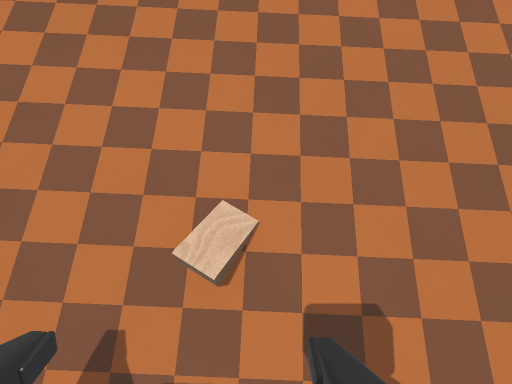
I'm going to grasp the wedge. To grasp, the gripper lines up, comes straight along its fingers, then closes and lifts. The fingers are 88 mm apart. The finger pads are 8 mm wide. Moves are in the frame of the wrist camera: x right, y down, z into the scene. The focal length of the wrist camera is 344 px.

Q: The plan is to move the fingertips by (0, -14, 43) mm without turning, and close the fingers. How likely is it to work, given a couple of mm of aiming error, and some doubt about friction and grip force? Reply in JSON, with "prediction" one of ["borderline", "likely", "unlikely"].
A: {"prediction": "unlikely"}
